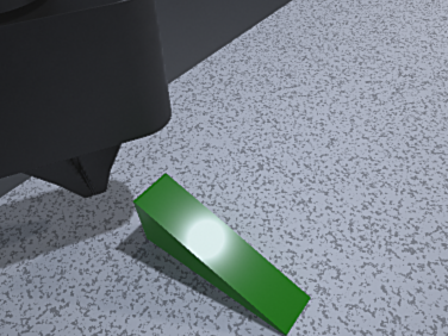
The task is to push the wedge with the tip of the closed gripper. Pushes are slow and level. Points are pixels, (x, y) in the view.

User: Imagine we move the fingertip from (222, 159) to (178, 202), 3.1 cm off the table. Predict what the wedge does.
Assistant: It slides, and turns counterclockwise by about 15° (seen from above).
